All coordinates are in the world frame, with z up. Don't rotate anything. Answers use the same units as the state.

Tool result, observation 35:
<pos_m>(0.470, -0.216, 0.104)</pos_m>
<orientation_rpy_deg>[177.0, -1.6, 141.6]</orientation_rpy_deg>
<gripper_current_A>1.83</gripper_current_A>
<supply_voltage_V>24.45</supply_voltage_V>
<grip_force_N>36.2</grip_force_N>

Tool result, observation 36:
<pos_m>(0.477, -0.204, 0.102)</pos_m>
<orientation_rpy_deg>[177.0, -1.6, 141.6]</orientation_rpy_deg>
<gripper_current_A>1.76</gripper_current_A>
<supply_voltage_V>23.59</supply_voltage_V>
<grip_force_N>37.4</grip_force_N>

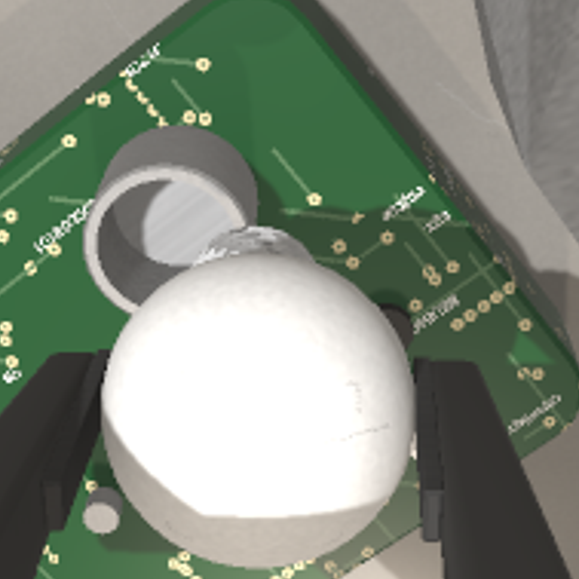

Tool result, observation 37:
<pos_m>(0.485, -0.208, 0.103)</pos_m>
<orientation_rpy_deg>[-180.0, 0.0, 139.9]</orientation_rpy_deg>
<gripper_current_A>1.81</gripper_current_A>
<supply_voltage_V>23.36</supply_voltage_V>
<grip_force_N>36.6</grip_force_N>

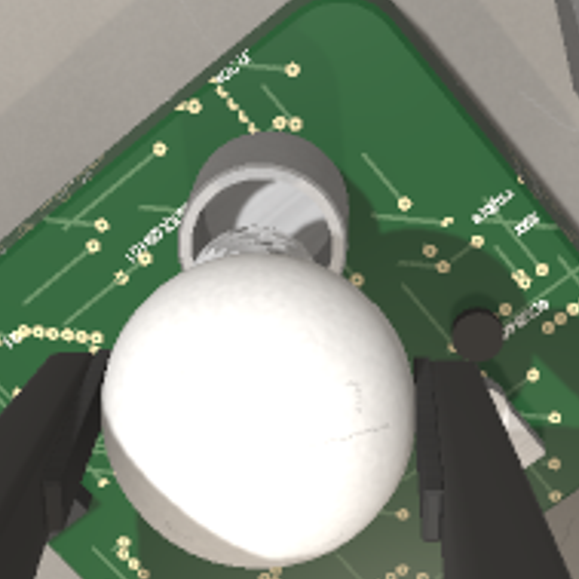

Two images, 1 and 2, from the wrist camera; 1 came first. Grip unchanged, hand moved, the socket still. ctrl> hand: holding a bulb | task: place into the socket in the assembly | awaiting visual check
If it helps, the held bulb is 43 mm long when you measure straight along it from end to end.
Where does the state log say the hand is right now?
(0.485, -0.208, 0.103)

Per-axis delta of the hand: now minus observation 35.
(0.015, 0.008, -0.001)
